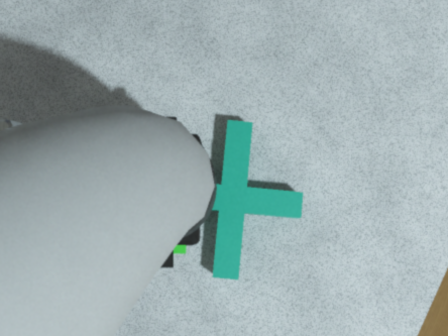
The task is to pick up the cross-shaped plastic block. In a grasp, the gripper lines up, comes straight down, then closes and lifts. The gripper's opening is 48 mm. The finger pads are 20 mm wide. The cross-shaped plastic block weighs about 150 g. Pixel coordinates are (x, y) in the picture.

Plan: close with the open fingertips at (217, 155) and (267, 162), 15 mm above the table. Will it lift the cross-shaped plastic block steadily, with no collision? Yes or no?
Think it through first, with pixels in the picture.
Way in: clear.
The fingers overlap it by 13 mm from their tips.
Width at the pads: 23 mm
Once gripped, the pads press on it head-on.
Weight: about 150 g
Center of mass: (233, 199), 39 mm horizontally from the middle of where it's gripped
The pads can hold that.
Answer: Yes
